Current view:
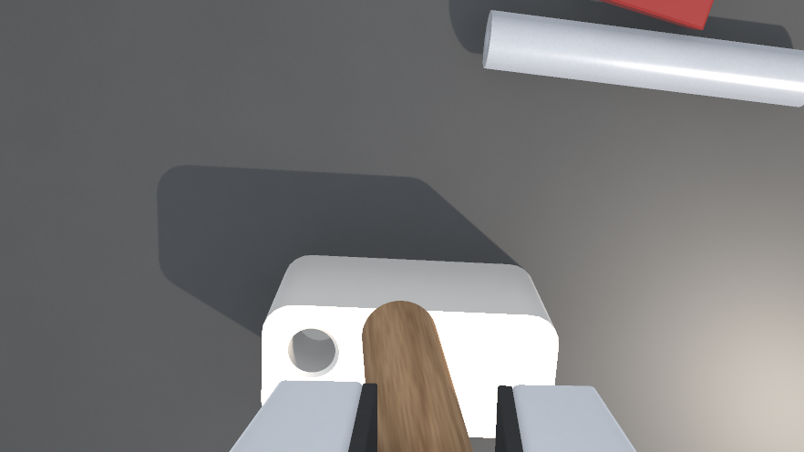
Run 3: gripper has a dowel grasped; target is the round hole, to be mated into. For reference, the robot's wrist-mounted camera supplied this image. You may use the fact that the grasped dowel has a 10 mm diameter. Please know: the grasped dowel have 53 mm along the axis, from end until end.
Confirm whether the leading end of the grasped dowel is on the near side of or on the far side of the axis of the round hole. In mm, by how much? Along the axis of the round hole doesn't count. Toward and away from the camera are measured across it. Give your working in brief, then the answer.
Tip at (399, 336), round hole at (311, 352)
Gap along the axis ≈ 84.6 mm
Pushed straight in, it lands at (400, 198)
Its miss has a component of 165.7 px to the near side
Scale that way ≈ 4.13 px/mm
Offset = 165.7 / 4.13 = 40.1 mm
Final answer: 40.1 mm to the near side
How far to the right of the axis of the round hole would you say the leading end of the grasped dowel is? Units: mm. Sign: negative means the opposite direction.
14.3
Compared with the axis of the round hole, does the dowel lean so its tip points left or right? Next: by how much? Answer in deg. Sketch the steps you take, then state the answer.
Tip at (399, 336)
30 mm back along its center line: (419, 446)
If it were straight, that would be at (398, 445)
The difference has a component of 20.9 px right
At about 9.9 px/mm, that's 20.9 / 9.9 = 2.1 mm
Its back end leans asin(2.1 / 30) = 4° that way, so its tip points left
Final answer: 4° left
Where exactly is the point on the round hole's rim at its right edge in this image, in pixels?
(334, 355)
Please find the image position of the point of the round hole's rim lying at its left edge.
(287, 348)
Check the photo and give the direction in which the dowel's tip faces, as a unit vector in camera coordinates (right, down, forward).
[-0.13, -0.29, 0.95]
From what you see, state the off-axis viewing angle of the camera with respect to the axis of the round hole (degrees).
23
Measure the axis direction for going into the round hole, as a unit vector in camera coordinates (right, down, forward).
[-0.06, -0.29, 0.96]
